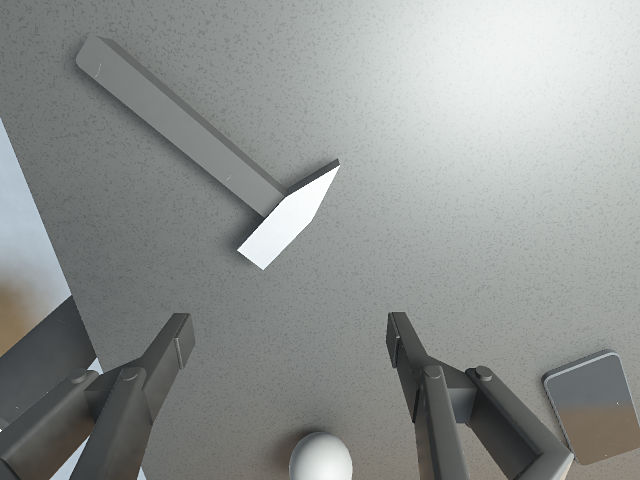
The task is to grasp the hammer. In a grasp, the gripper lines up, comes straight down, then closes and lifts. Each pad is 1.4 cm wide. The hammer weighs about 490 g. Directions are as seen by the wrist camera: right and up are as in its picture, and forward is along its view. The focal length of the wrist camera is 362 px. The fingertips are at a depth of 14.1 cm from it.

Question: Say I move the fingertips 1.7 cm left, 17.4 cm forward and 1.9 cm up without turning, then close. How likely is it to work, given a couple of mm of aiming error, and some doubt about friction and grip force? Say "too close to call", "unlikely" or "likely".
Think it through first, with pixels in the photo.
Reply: Open fingertips: (243, 257) and (329, 257)
Their height above the table: 0.4 cm
Way in: clear.
The fingers overlap it by 2.2 cm from their tips.
They only catch its edge, so the first finger pushes it aside.
Answer: unlikely

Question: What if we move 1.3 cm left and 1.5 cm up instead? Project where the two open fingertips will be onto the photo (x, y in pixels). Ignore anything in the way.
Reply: (159, 288) and (352, 288)

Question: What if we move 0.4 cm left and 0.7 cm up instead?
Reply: (183, 310) and (376, 309)
